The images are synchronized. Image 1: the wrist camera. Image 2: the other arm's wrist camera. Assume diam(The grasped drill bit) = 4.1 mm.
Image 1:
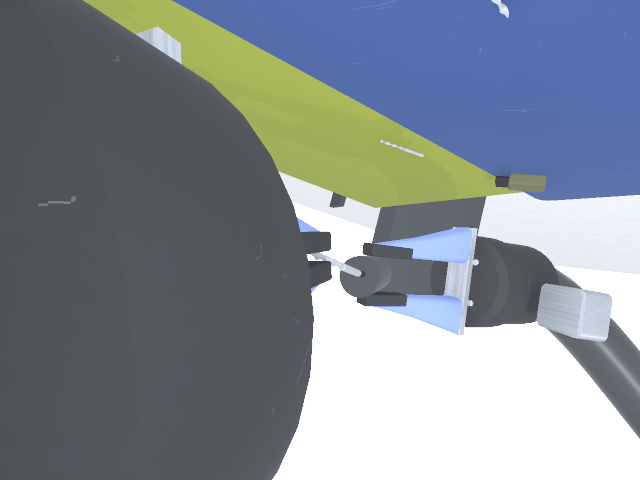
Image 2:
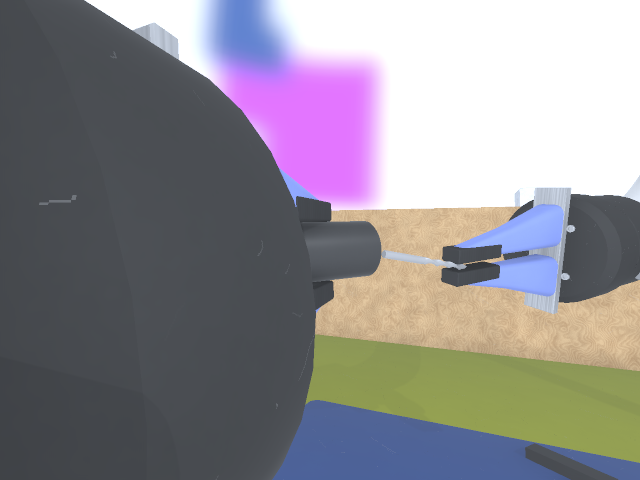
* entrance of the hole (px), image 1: (362, 274)
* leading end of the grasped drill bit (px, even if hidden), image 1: (358, 273)
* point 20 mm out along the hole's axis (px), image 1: (353, 276)
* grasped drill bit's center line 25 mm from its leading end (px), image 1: (344, 267)
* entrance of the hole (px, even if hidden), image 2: (368, 252)
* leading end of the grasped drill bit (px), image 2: (383, 254)
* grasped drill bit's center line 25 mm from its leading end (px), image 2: (418, 259)
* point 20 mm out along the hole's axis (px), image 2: (399, 250)
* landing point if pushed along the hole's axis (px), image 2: (367, 255)
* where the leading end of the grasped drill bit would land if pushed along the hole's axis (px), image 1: (362, 272)

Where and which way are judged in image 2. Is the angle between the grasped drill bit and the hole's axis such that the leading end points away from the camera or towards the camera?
towards

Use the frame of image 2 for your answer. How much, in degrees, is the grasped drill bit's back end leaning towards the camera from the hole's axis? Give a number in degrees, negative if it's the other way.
-6

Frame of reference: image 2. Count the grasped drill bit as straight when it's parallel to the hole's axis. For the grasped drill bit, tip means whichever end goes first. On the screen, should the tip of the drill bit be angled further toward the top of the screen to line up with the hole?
No

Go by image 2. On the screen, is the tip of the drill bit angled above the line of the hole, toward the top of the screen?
Yes

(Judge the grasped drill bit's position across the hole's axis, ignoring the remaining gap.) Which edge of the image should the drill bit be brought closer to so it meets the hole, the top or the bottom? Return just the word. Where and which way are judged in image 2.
top

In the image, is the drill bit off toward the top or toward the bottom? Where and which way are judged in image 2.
Bottom
